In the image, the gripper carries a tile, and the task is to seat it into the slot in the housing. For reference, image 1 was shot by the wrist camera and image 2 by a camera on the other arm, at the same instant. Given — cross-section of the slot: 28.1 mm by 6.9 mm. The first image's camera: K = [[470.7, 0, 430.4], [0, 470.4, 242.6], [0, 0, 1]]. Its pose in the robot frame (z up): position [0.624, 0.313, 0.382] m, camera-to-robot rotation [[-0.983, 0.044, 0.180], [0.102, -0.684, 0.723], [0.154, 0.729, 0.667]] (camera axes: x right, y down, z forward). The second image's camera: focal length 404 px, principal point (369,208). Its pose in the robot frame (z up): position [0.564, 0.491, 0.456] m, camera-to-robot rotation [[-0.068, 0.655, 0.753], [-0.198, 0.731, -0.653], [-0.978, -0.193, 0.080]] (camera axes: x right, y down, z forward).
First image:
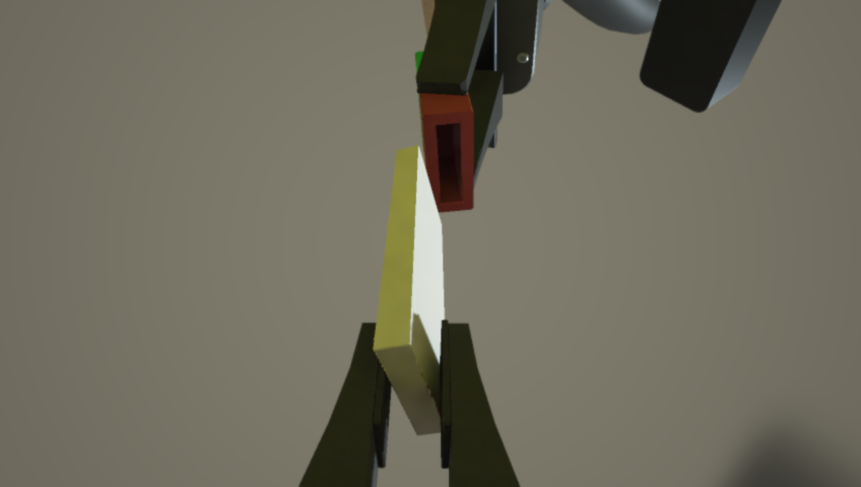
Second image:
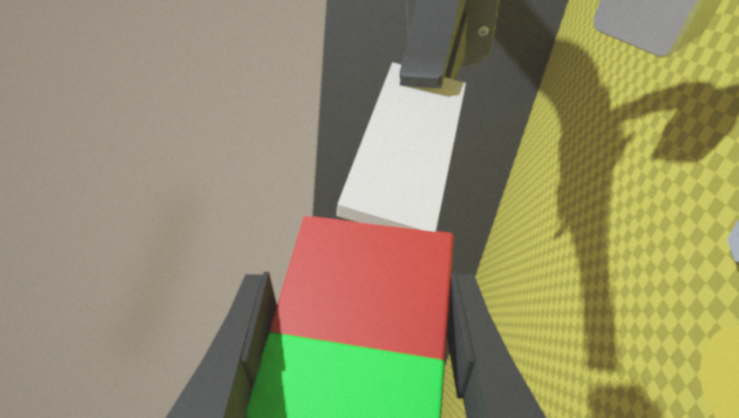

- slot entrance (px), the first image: (450,166)
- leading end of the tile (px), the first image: (420,189)
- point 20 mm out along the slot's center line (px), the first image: (457,209)
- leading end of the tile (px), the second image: (384,224)
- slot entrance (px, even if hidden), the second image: (377,238)
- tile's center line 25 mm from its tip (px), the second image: (403,159)
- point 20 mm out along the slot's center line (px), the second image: (389,173)
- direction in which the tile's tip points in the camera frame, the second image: [-0.26, 0.79, -0.56]
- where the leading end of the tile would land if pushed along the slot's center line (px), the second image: (378,255)
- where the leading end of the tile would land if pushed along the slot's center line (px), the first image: (418,169)

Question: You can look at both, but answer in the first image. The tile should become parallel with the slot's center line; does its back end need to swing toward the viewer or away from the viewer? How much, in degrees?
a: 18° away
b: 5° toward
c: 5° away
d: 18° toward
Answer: c

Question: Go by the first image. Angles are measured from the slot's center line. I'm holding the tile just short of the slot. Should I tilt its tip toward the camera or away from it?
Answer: Toward the camera.

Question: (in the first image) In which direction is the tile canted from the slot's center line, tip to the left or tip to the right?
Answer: right

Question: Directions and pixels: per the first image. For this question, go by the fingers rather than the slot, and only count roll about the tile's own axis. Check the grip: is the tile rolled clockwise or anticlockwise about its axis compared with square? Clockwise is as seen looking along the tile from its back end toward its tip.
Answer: anticlockwise

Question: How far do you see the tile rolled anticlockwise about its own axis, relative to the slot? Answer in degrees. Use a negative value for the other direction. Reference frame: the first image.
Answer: 10
